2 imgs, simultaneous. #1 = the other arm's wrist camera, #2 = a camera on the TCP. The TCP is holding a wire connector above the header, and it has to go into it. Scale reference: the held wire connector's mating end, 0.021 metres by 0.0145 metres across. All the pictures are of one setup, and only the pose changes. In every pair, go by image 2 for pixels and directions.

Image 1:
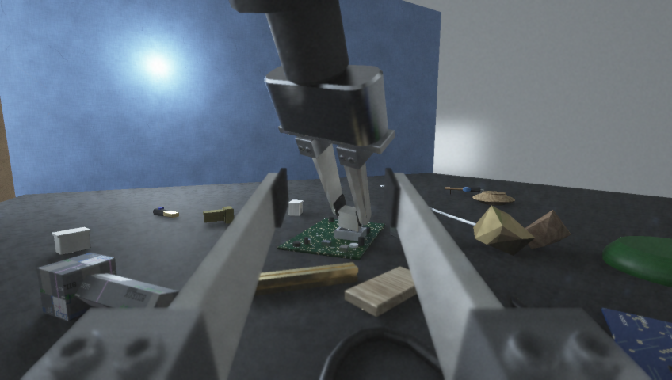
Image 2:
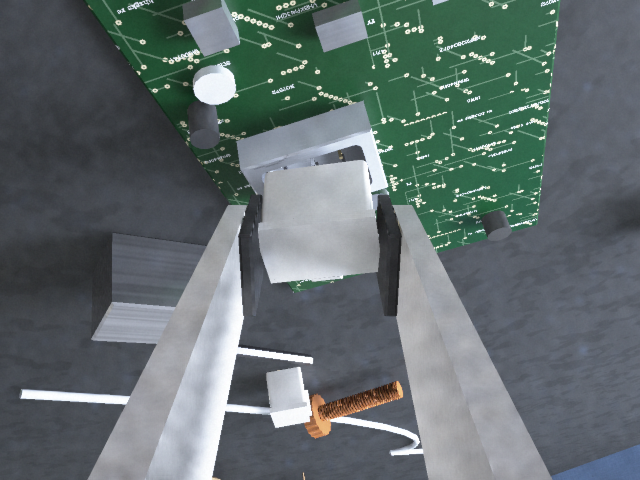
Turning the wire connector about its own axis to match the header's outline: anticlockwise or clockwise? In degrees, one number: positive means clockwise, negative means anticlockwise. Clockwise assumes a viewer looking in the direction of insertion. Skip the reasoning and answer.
-6.5

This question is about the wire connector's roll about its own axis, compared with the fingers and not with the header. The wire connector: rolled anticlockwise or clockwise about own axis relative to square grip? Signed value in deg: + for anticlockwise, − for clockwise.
+9.4

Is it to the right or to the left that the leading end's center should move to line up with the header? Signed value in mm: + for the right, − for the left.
0

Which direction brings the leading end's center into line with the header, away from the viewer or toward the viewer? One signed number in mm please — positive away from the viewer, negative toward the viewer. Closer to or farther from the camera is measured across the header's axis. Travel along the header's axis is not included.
0

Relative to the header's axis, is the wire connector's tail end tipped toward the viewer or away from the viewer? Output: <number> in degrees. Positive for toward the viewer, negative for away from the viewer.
+13.9

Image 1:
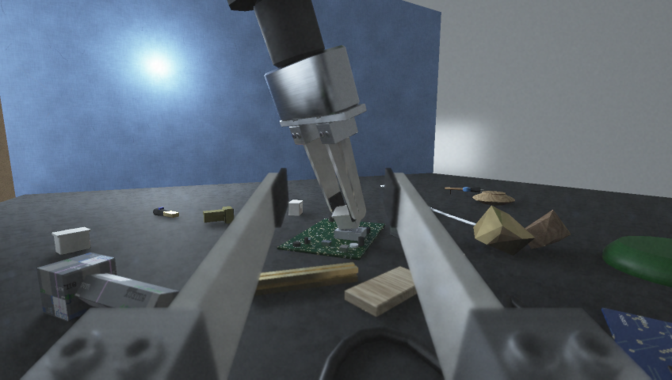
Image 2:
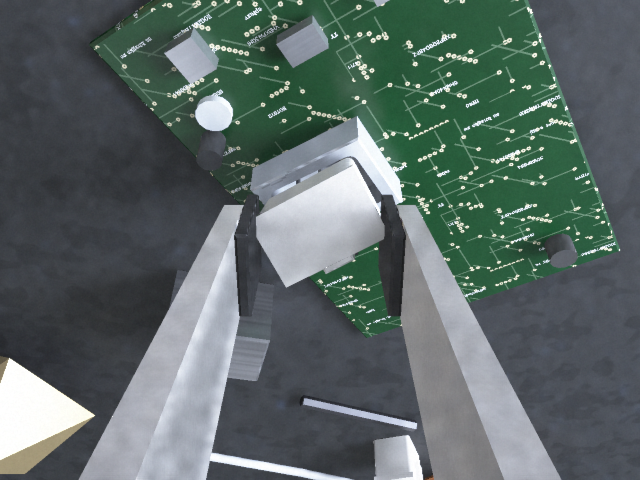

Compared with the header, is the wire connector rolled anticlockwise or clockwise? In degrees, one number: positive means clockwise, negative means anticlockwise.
+1.7

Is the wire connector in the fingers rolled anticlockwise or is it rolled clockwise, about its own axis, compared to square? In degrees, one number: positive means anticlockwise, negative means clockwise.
+28.7

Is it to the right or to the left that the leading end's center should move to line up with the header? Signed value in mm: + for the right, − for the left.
+1

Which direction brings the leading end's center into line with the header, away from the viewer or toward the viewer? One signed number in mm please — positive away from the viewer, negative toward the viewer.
+2

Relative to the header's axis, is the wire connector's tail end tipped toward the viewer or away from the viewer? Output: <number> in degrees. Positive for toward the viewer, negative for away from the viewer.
+29.4

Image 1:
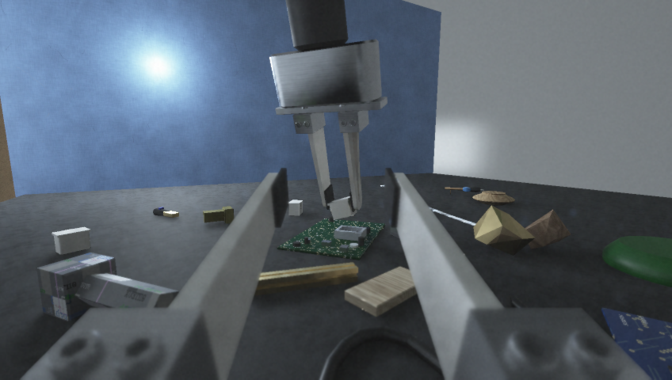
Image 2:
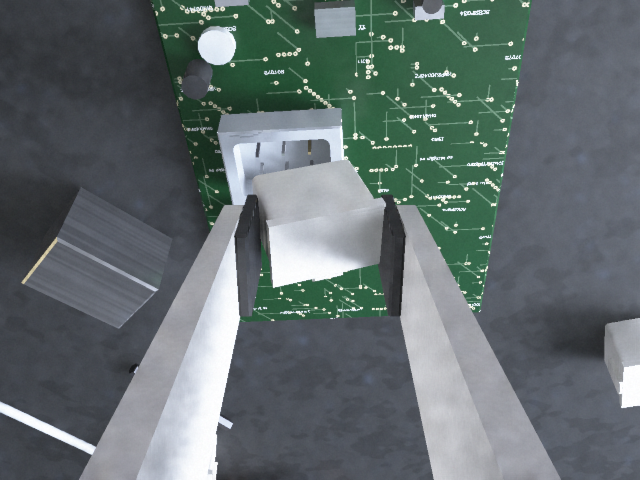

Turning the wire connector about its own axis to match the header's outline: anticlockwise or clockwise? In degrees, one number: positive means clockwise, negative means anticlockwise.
-3.9

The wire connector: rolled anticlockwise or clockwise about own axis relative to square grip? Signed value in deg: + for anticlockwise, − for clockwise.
+0.4

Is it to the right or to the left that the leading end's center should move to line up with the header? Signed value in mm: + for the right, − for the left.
-4

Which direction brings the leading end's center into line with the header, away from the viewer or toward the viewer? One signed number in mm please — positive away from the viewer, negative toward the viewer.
+3

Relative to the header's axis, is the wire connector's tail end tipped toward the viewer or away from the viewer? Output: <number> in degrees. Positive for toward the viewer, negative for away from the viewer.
+3.9

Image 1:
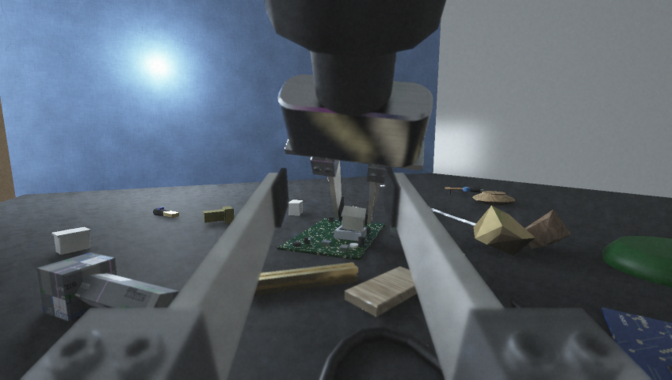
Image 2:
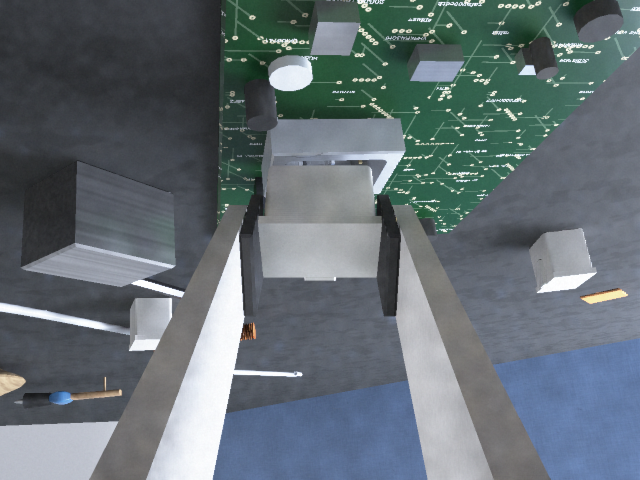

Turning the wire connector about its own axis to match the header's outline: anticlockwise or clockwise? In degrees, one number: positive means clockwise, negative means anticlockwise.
+8.0

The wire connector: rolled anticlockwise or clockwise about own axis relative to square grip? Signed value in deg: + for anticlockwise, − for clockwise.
0.0

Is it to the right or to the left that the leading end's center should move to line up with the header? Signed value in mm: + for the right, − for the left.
+3

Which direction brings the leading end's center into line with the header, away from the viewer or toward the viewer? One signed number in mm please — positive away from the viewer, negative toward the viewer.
+2

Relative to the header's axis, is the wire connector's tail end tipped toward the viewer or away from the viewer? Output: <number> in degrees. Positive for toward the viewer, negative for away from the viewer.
+25.6

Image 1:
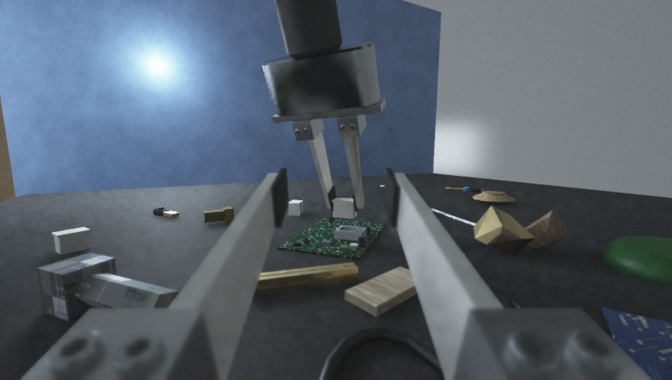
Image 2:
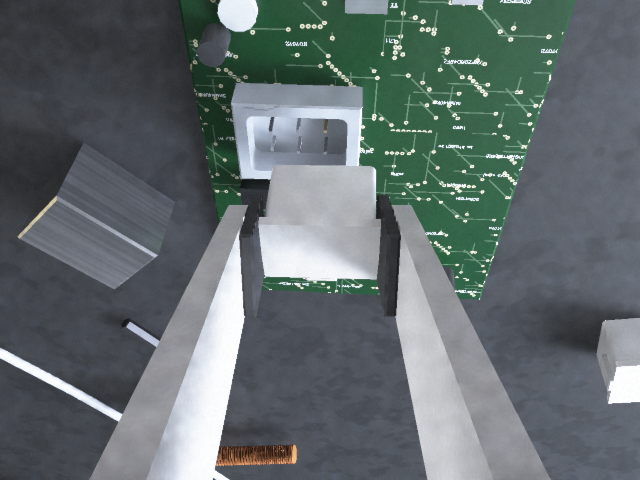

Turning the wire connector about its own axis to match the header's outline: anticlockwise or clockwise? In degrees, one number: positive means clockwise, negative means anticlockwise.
+1.8

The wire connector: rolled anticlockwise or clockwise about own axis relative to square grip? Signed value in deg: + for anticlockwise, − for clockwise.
+1.8

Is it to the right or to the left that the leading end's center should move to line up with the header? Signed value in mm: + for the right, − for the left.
-7

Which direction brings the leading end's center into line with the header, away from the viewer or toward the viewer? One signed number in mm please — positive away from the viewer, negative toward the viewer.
-2

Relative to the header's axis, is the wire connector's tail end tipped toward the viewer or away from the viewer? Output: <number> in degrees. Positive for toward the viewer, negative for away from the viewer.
0.0

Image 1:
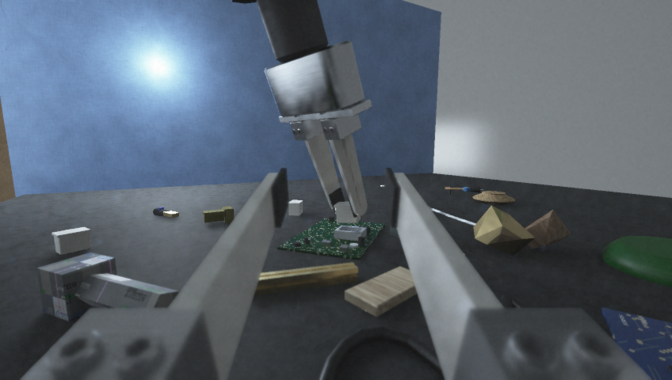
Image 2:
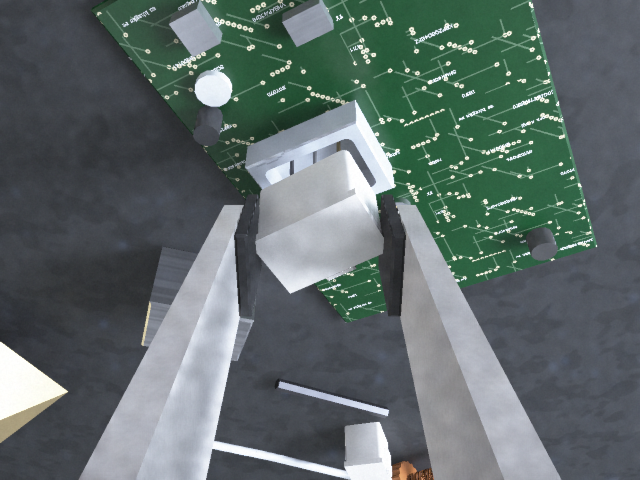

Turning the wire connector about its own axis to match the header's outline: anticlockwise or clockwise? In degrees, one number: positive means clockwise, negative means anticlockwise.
+1.8

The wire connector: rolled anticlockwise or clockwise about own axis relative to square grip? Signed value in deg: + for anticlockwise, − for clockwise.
+29.1

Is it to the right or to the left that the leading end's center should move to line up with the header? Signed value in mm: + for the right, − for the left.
+1

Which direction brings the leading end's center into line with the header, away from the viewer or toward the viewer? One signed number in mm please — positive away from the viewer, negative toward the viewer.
+3

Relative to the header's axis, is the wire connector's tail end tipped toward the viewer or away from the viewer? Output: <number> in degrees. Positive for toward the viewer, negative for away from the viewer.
+7.2
